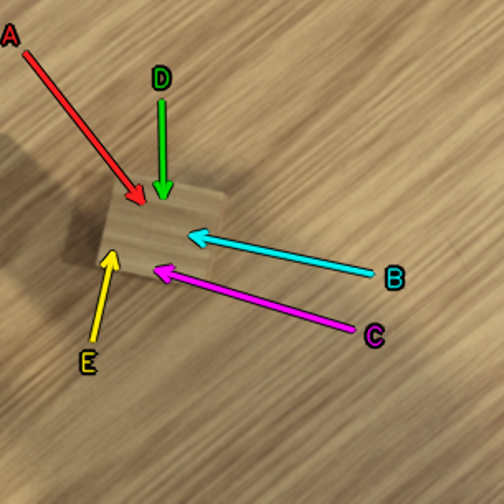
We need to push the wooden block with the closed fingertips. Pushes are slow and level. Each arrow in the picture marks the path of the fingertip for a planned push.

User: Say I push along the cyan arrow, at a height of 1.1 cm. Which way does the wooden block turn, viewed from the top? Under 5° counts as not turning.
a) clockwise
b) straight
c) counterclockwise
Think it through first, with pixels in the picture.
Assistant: The push goes from (371, 273) to (191, 235).
In the picture, it goes mostly left.
The center of mass is at (163, 230).
The push's line passes through the center of mass.
Pushing left, through the center of mass, slides it with almost no turn.
Answer: b
